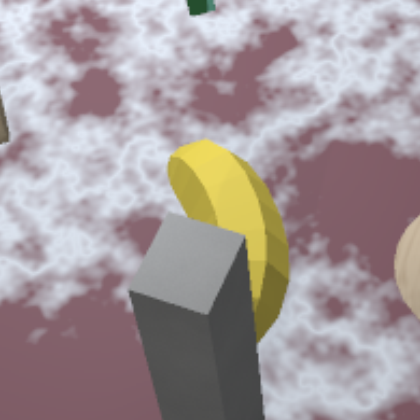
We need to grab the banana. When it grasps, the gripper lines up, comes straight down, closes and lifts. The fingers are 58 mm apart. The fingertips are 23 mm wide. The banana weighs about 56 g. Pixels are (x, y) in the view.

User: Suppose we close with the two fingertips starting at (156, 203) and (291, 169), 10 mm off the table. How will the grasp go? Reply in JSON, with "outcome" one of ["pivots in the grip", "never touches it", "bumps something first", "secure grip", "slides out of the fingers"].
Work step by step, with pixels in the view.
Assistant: Way in: clear.
The fingers overlap it by 20 mm from their tips.
Width at the pads: 36 mm
Once gripped, the pads press on it head-on.
Weight: about 56 g
Center of mass: (231, 230), 24 mm horizontally from the middle of where it's gripped
The pads can hold that.
Answer: {"outcome": "secure grip"}
